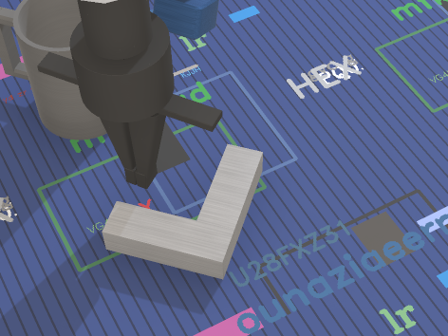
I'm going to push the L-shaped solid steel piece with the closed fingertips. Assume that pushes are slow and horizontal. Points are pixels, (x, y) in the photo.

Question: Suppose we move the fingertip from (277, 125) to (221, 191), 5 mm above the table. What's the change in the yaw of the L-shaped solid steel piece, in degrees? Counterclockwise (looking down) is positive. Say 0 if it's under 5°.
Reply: 0
